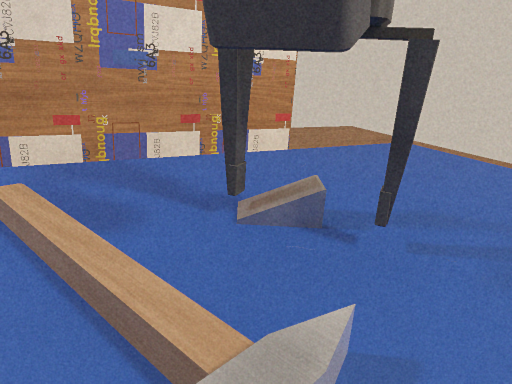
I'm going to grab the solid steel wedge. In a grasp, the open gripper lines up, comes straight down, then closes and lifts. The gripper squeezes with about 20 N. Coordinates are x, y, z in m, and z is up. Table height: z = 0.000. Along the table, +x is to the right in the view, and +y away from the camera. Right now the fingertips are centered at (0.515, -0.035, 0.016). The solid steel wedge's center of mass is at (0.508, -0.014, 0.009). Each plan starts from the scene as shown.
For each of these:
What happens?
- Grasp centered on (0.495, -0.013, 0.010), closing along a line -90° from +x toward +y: It's held firmly, and lifts cleanly.
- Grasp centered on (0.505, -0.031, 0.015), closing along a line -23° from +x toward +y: It slips out of the fingers as they lift.
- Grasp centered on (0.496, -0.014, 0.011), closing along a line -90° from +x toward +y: It's held firmly, and lifts cleanly.
